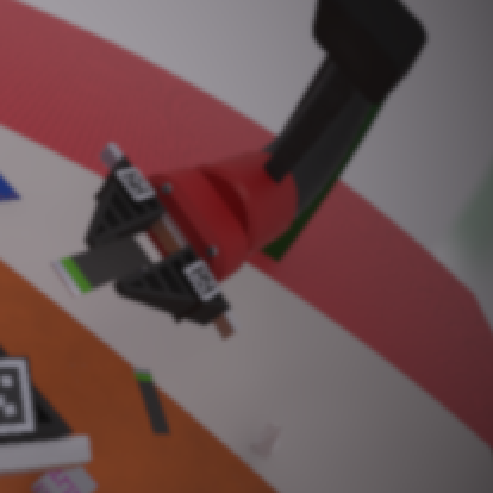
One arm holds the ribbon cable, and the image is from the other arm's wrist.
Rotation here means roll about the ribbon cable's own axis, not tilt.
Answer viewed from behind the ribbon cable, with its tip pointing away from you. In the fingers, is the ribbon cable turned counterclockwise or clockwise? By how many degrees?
Clockwise, 4.0 degrees
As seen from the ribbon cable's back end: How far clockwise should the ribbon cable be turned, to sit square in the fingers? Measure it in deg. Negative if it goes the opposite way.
-4.0
